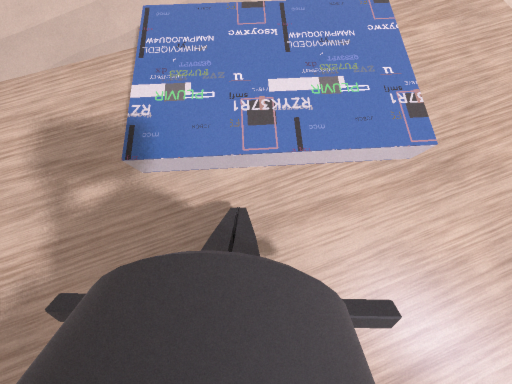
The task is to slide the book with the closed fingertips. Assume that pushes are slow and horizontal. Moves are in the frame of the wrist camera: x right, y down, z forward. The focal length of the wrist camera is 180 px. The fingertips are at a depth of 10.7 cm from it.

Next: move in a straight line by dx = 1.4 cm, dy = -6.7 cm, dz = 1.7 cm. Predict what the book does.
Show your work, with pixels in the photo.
The push goes from (238, 213) to (261, 112).
In the photo, it goes mostly up.
The center of mass is at (272, 79).
The push's line passes through the center of mass.
Pushing up, through the center of mass, slides it with almost no turn.
Answer: It slides along with almost no turn.
